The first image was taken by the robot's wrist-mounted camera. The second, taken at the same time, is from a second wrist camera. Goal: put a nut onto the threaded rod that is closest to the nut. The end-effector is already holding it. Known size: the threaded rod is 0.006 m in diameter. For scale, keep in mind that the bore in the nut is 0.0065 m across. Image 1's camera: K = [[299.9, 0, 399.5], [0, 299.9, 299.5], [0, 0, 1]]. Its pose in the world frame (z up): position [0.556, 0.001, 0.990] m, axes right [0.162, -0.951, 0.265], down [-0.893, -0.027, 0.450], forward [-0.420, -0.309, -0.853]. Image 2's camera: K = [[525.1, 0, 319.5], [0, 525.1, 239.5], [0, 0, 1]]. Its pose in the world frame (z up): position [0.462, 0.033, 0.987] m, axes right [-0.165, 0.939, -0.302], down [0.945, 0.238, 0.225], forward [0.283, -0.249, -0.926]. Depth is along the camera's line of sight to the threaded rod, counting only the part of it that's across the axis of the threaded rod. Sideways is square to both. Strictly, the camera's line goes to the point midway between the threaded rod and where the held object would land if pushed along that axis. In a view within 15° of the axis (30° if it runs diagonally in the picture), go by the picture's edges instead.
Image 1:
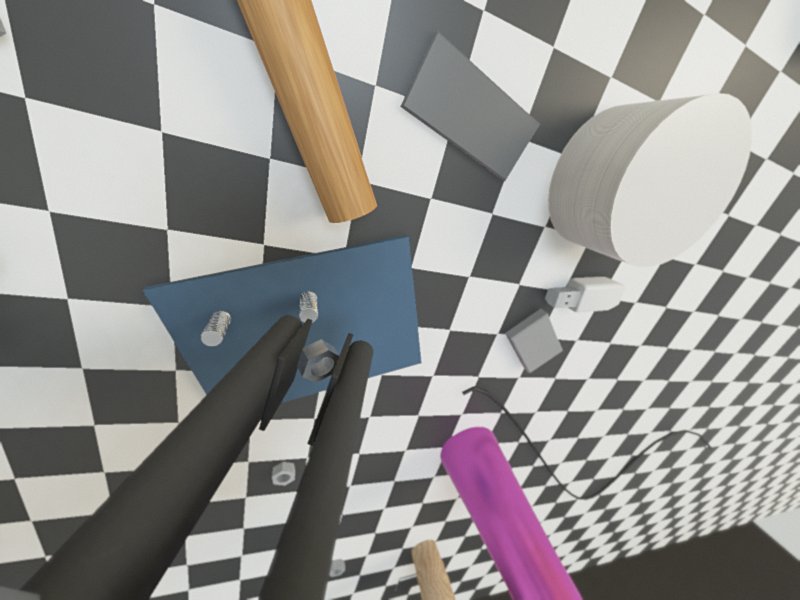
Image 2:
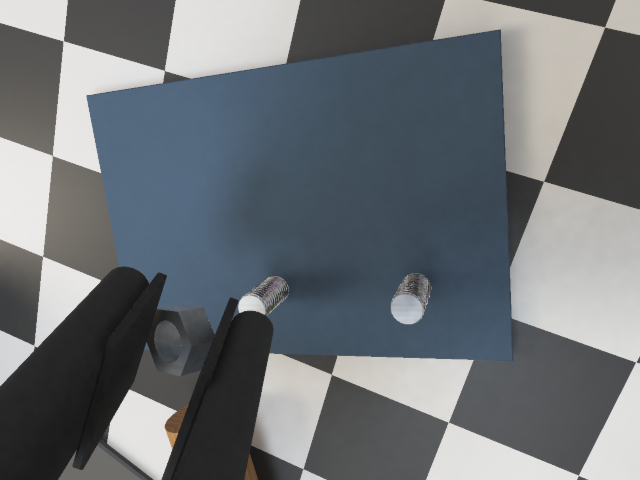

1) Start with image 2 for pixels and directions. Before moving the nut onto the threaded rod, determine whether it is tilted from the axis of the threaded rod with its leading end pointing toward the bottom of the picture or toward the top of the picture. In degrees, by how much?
Down, 19 degrees
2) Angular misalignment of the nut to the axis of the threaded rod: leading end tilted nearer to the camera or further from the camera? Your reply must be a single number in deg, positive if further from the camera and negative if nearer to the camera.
-10
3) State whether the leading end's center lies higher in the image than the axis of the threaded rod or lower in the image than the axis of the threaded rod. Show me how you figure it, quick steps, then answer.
Leading end at (194,335), threaded rod at (251,309)
Gap along the axis ≈ 18.4 mm
Pushed straight on, it lands at (244,297)
Its miss has a component of 13.3 px toward the top of the picture
Scale that way ≈ 5.24 px/mm
Offset = 13.3 / 5.24 = 2.5 mm
Answer: Higher
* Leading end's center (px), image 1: (315,354)
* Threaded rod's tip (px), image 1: (308,315)
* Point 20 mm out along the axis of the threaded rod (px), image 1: (309,352)
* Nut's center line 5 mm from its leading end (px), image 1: (322,366)
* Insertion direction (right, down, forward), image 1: [-0.26, -0.45, 0.85]
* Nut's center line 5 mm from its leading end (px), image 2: (167,341)
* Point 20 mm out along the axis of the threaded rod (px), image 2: (197,353)
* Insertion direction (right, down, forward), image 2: [0.30, -0.22, 0.93]
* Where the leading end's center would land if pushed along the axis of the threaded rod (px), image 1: (313,321)
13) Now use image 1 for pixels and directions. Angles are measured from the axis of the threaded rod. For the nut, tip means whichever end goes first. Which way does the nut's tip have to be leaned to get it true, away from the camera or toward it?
Away
